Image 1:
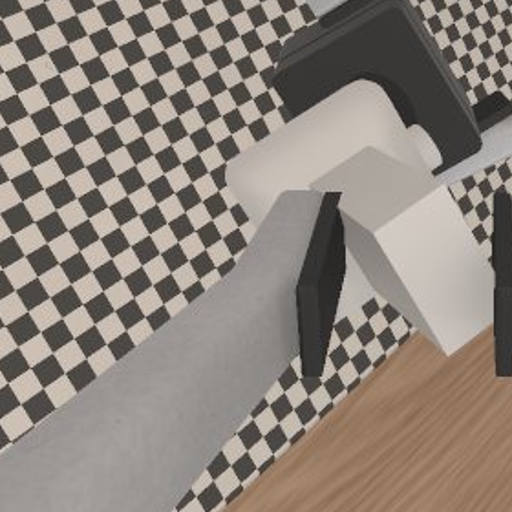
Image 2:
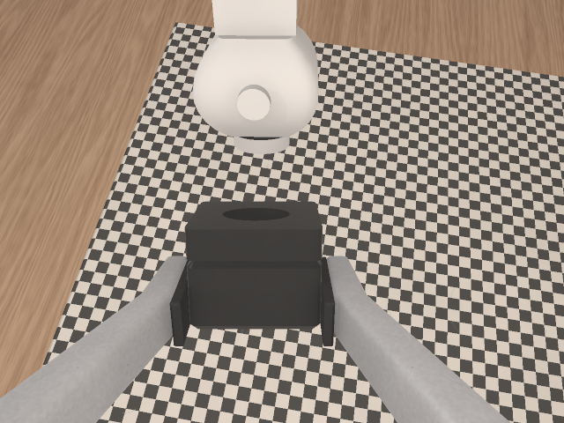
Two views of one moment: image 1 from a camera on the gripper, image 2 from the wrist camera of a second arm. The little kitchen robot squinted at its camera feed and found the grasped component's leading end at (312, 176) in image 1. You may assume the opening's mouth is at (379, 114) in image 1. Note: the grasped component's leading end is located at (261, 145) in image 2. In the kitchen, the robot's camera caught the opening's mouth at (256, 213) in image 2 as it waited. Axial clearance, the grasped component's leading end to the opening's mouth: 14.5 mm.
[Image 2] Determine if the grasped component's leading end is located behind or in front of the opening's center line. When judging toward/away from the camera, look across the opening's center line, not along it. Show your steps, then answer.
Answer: Image 2: tip at (261, 145), opening at (256, 213)
Image 1: tip at (312, 176), opening at (379, 114)
Let g be the gap along the axis, d the offset away from image 2's camera, and s the offset to the right in image 2
s ≈ 1.5 mm
In image 2 it looks 17.0 mm out along the axis: 0.96 g + 0.26 d = 17.0
In image 1 it looks -10.4 mm across the axis (right is positive): -0.84 d - 0.54 s = -10.4
Solving: g = 14.6 mm, d = 11.4 mm
=> behind
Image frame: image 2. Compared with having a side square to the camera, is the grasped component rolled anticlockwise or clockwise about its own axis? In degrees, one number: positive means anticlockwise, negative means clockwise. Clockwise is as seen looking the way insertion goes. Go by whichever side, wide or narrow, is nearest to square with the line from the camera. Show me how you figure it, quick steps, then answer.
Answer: Across its tip, its midline runs from (235, 144) to (287, 145)
Square to the camera, that would run from (235, 146) to (287, 144)
So it's rolled about 6° clockwise
=> -6
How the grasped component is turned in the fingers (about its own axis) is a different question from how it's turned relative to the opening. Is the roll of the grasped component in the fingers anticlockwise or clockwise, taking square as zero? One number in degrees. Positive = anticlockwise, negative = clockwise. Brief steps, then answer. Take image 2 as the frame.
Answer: Across its tip, its midline runs from (235, 144) to (287, 145)
Square in the fingers, that would run from (240, 138) to (283, 152)
So it's rolled about 30° anticlockwise
=> 30
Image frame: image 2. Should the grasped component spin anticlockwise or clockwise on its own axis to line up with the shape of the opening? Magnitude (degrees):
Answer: anticlockwise, 3°
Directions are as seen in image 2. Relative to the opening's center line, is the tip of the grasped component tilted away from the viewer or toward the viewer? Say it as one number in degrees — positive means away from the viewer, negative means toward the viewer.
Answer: 21
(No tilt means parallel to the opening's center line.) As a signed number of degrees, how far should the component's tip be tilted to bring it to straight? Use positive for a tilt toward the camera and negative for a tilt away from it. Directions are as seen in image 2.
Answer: +21°
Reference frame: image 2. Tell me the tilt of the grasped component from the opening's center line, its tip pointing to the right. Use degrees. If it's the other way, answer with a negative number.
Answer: 1
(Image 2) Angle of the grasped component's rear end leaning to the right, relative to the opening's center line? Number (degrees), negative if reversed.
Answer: -1
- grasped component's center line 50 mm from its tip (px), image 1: (434, 263)
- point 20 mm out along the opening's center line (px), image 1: (380, 158)
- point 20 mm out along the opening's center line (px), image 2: (255, 127)
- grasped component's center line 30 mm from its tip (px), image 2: (257, 19)
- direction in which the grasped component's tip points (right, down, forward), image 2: [0.01, 0.80, 0.59]
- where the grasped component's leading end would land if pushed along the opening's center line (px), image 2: (262, 202)
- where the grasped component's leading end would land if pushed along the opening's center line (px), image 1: (317, 143)
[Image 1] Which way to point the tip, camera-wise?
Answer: Toward the camera.
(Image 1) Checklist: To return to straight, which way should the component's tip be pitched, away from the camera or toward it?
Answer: The tip should be pitched 12° toward the camera.
